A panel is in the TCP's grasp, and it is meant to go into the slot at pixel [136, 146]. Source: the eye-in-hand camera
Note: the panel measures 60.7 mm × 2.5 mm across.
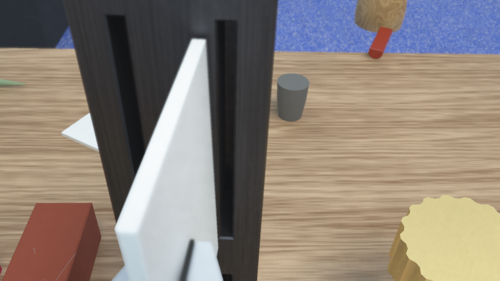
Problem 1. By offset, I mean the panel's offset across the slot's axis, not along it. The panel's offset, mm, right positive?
16.2 mm

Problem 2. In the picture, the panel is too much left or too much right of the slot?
Too much right

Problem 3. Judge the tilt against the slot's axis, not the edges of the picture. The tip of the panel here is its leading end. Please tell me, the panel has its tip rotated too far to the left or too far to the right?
Too far to the right.

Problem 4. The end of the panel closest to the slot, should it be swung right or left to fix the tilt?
It should be swung left.

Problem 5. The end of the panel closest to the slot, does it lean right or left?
It leans right.

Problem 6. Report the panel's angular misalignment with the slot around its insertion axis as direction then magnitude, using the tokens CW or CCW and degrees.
CCW 2

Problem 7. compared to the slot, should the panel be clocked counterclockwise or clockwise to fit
clockwise

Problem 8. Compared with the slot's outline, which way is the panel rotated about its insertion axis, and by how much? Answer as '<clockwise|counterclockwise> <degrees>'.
counterclockwise 2
